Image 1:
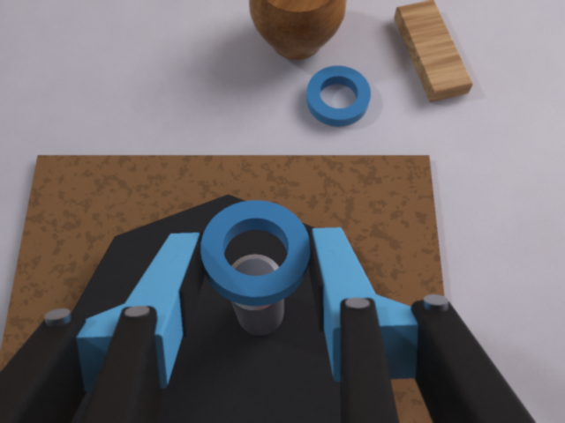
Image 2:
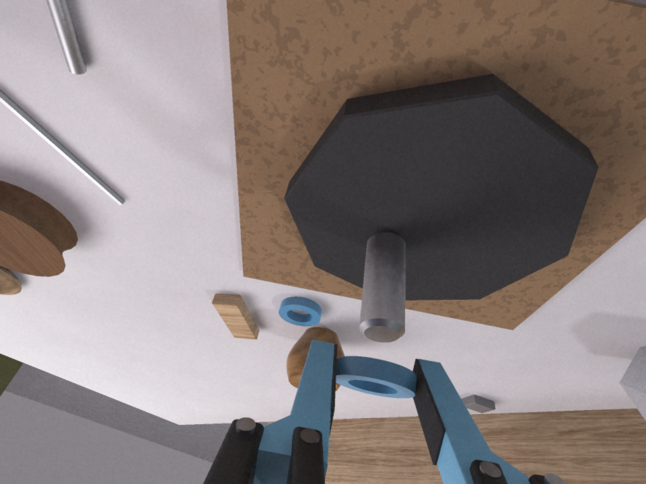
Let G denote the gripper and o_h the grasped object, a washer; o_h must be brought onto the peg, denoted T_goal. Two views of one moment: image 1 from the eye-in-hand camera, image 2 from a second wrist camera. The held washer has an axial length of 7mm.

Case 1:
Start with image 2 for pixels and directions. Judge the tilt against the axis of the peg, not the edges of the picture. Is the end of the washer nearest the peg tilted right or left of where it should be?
right
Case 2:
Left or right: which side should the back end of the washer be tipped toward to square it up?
Right
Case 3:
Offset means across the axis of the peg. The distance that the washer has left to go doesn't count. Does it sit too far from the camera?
Yes.
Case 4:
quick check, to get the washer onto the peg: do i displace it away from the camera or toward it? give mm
toward the camera, 2.9 mm
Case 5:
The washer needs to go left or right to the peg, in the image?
Right
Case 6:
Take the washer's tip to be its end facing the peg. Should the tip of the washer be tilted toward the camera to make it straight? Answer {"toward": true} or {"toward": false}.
{"toward": false}
